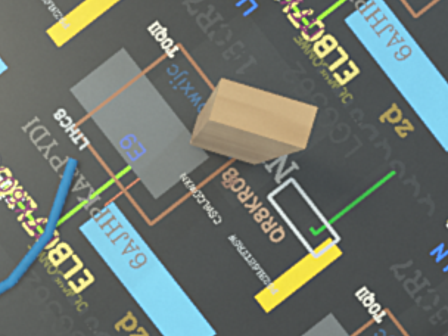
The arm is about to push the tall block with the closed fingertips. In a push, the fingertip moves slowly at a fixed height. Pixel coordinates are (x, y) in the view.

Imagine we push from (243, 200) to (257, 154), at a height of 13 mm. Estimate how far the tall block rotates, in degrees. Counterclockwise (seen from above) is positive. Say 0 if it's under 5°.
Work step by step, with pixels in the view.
In the view, it goes mostly up.
The center of mass is at (241, 129). Projected to the push's height, it's at (229, 137).
The push's line passes right of the center of mass.
Pushing up, right of the center of mass, turns it counterclockwise.
Answer: 14
